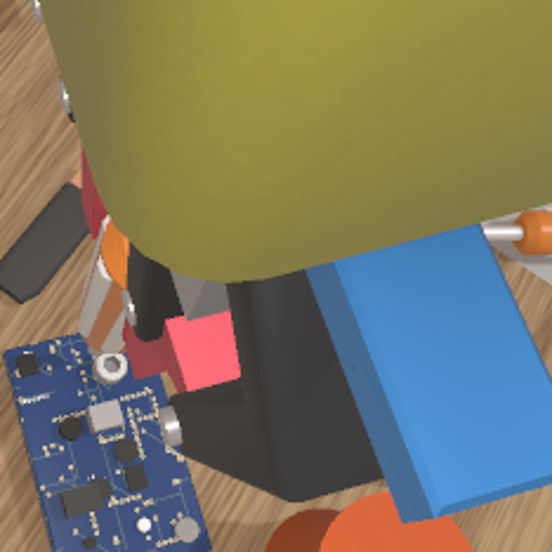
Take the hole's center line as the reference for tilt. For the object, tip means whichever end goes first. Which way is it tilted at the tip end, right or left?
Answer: right

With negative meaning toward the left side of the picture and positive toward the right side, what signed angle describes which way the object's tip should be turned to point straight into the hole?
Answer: -5°

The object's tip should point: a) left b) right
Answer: a

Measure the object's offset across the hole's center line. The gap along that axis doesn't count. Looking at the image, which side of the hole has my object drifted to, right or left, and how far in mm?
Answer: Left, 5.7 mm

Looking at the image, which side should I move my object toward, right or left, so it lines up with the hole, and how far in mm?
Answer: Right, 5.7 mm

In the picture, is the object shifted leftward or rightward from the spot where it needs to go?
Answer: It's shifted leftward.

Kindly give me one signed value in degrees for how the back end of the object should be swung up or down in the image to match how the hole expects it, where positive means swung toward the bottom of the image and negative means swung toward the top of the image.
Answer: -6°

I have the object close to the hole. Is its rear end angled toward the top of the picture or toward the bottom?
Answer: Bottom

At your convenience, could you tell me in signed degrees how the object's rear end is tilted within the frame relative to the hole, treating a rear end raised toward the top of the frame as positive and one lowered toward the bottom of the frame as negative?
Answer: -6°

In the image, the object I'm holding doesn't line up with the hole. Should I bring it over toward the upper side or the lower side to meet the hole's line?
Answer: lower

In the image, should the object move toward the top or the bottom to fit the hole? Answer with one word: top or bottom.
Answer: bottom
